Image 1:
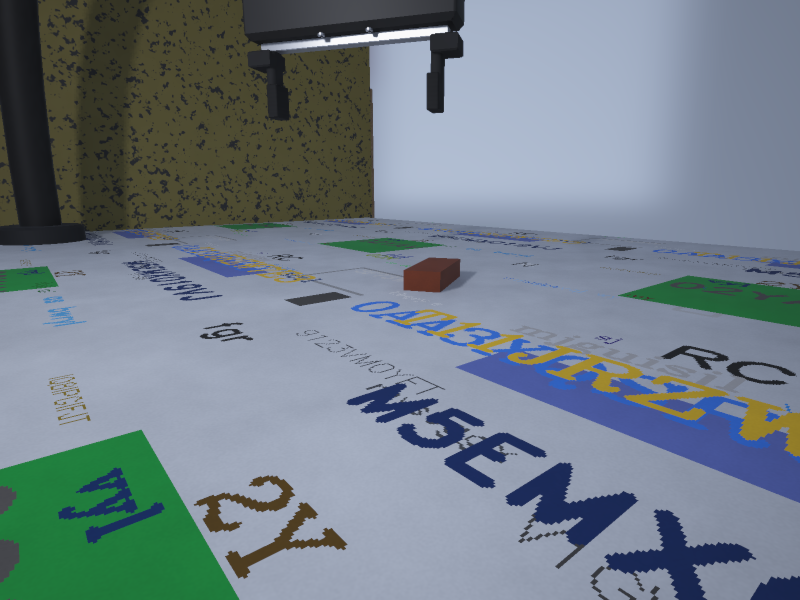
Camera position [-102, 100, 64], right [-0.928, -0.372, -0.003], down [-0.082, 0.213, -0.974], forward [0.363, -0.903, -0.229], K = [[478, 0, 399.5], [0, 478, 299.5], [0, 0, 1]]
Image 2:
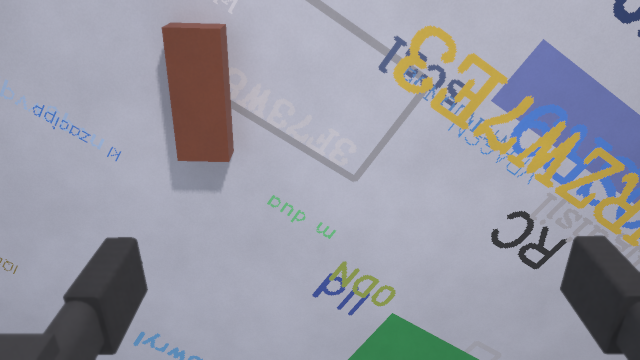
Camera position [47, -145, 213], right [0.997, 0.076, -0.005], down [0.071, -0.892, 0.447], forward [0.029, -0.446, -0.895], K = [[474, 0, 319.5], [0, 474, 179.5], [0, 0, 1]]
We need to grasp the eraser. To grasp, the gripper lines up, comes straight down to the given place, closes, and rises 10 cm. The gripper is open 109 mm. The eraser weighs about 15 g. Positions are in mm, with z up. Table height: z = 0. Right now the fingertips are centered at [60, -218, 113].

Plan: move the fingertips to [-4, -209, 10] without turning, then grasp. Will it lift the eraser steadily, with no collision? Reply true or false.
true

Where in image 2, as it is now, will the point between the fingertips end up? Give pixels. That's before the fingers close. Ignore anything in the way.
[197, 96]

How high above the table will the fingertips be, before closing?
10 mm

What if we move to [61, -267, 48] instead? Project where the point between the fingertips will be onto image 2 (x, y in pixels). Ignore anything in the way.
[334, 265]

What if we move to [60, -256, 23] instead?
[333, 211]
